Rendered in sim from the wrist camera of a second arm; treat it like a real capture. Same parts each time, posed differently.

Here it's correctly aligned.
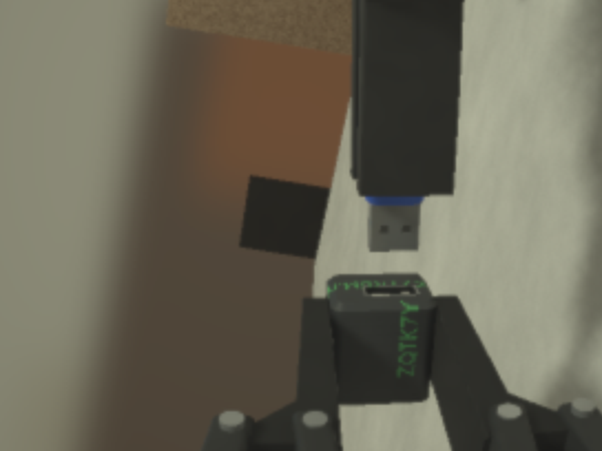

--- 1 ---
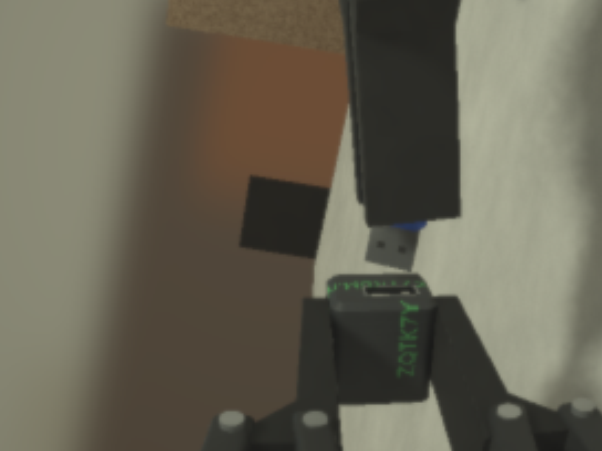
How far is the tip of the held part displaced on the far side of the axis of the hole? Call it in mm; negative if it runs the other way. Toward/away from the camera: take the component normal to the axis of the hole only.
+3.6
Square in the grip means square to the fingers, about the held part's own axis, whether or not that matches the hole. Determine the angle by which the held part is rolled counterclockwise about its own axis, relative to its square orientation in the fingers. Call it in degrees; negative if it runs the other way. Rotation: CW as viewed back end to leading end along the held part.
-17.5
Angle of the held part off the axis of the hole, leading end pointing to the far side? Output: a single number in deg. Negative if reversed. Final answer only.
+8.6
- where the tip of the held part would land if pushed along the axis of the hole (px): (387, 284)

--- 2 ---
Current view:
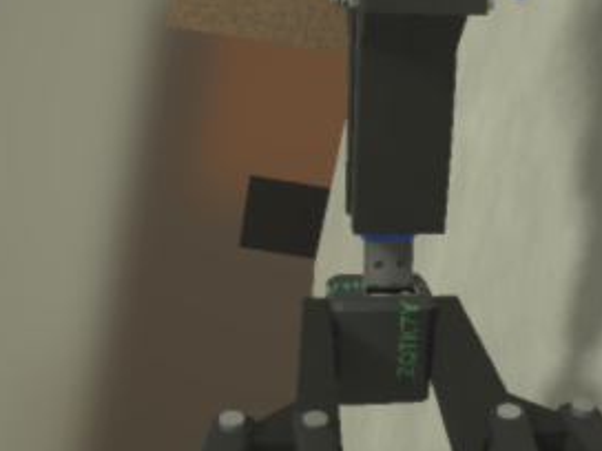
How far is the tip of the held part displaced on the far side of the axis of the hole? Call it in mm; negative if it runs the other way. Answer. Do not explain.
+2.0
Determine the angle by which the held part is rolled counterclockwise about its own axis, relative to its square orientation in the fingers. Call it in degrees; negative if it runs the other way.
0.0
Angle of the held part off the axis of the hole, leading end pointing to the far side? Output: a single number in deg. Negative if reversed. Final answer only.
+0.7
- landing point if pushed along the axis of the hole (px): (387, 287)

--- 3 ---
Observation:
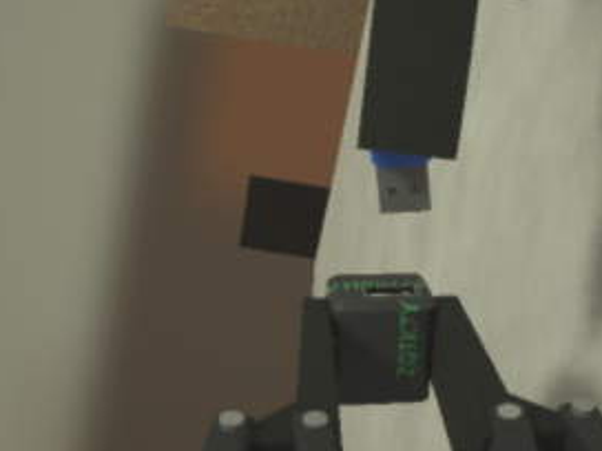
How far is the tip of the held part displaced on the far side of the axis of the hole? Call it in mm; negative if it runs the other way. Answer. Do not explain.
-2.3
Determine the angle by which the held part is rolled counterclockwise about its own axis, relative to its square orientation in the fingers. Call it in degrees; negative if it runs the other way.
-5.3
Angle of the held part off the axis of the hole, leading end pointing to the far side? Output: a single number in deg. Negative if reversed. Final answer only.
+7.0
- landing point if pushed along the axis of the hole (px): (401, 294)

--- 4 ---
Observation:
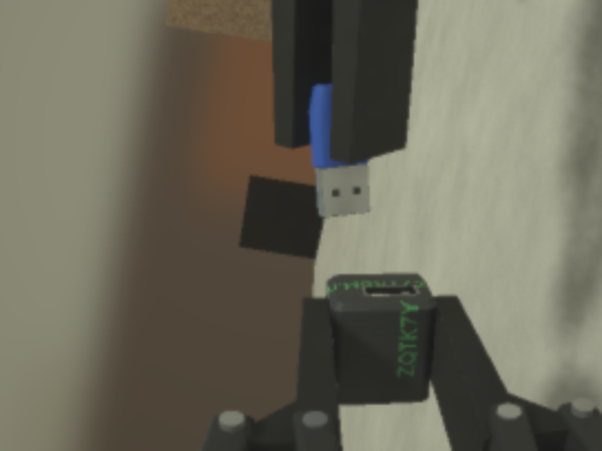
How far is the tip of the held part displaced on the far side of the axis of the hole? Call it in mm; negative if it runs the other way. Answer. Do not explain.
+3.5
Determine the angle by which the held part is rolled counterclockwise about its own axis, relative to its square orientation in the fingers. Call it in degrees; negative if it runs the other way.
-31.0
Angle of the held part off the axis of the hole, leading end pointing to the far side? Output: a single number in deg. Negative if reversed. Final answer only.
-7.2
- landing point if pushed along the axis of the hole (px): (342, 283)

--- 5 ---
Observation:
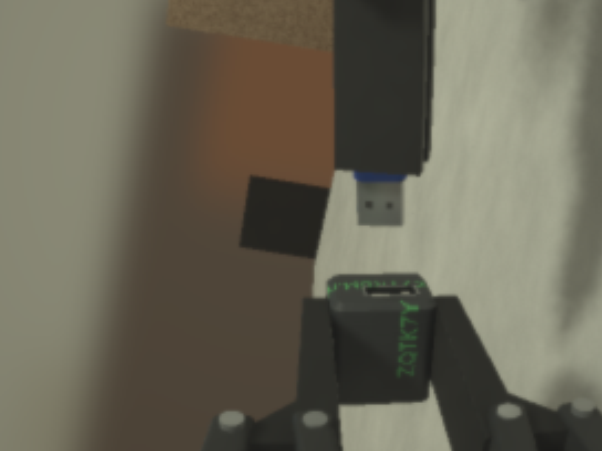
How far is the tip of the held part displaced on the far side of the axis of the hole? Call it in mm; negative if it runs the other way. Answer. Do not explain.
+14.6
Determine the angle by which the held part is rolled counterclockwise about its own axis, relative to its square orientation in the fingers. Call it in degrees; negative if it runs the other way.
+0.1
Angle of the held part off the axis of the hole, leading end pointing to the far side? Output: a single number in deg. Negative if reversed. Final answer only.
-2.5
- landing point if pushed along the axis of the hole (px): (379, 267)

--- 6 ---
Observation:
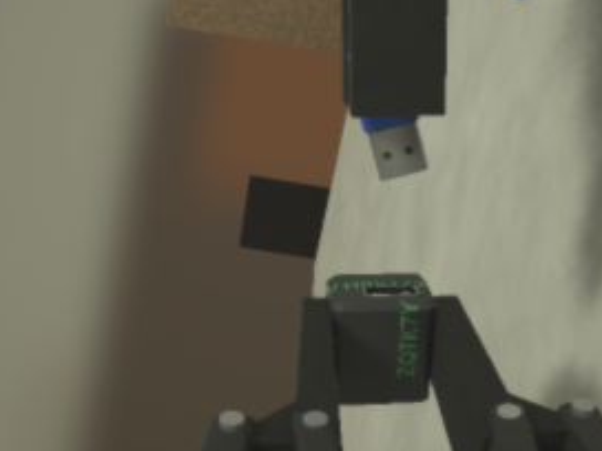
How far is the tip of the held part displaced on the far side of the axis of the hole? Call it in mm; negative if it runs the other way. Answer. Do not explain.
+4.8
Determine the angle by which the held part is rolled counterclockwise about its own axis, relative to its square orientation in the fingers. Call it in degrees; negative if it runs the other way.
-14.6
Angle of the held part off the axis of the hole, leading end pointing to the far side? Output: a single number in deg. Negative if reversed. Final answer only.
-3.5
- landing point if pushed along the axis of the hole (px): (400, 283)

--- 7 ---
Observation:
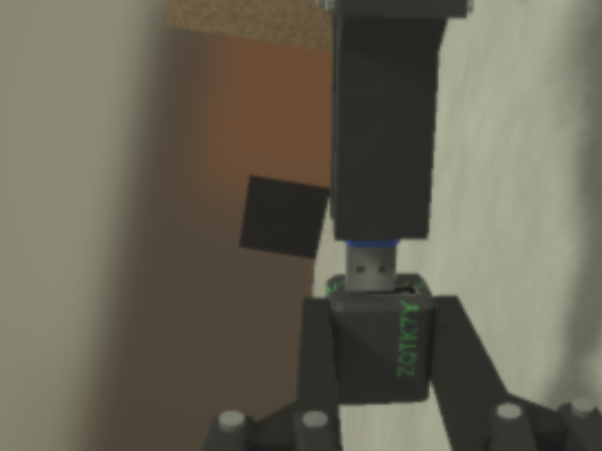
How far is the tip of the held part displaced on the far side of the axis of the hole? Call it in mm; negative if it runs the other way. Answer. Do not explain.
-0.7
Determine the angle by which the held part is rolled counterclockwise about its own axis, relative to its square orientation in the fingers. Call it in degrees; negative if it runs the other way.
+0.1
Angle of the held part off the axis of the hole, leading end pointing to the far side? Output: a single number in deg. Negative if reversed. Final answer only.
0.0
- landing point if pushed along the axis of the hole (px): (369, 290)
